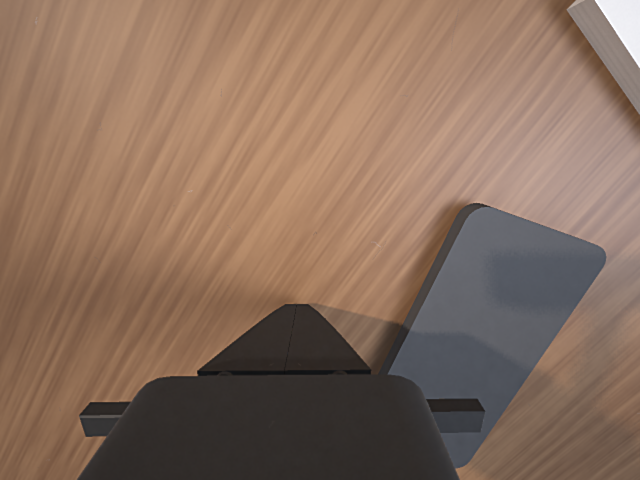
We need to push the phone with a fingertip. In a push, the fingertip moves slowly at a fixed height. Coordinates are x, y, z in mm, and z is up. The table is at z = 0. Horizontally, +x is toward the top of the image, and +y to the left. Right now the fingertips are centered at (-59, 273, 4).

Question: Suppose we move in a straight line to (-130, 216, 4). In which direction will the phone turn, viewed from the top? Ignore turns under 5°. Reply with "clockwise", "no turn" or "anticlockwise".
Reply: anticlockwise

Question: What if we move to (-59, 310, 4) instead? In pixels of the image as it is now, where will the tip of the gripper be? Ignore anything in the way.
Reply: (226, 310)

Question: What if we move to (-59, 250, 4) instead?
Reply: (341, 309)
